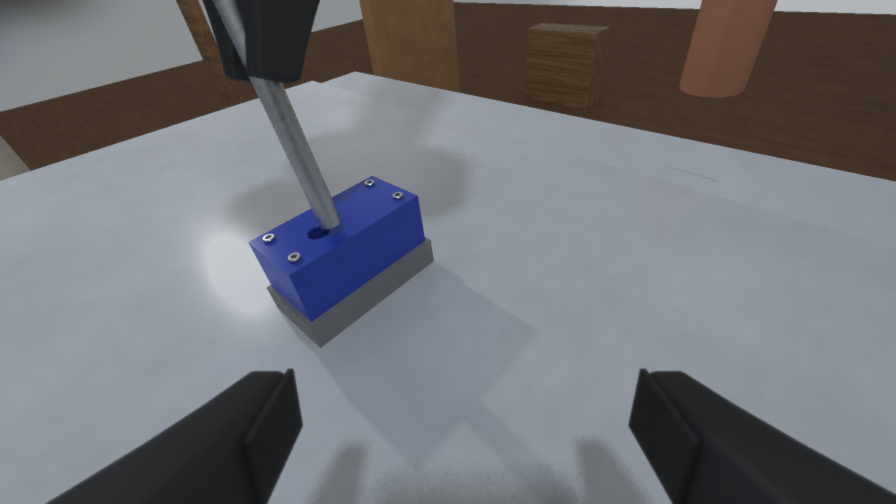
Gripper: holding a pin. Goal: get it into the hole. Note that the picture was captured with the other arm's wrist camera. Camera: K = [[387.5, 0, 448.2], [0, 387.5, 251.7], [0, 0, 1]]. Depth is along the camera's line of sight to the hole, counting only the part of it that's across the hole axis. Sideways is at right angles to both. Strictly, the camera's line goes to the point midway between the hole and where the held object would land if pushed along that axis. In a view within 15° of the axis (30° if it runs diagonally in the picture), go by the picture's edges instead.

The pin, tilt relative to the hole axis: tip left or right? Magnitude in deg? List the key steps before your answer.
Tip at (331, 223)
50 mm back along its center line: (261, 69)
If it were straight, that would be at (277, 69)
The difference has a component of 15.2 px left
At about 3.89 px/mm, that's 15.2 / 3.89 = 3.9 mm
Its top leans asin(3.9 / 50) = 4° that way, so its tip points right
=> right, 4°

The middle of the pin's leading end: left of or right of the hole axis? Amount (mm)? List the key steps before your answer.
Tip at (331, 223), hole at (318, 232)
Gap along the axis ≈ 3.9 mm
Pushed straight in, it lands at (334, 232)
Its miss has a component of 14.5 px right
Scale that way ≈ 2.94 px/mm
Offset = 14.5 / 2.94 = 4.9 mm
=> right, 4.9 mm

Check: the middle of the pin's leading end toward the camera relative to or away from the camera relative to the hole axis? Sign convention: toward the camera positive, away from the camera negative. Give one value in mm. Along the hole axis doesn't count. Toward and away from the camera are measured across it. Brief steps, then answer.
Tip at (331, 223), hole at (318, 232)
Gap along the axis ≈ 3.9 mm
Pushed straight in, it lands at (334, 232)
Its miss has a component of 5.2 px toward the camera
Scale that way ≈ 1.55 px/mm
Offset = 5.2 / 1.55 = 3.4 mm
=> 3.4

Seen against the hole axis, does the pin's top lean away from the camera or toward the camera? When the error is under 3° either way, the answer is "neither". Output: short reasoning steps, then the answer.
If it were straight, the pin would be seen about 58° from end-on
It's seen about 67° from end-on
Its top leans 67 - 58 = 9° away from the camera, so its tip points toward the camera
=> away
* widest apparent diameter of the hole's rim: 23 px
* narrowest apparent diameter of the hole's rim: 12 px
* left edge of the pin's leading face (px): (320, 227)
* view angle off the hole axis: 57°
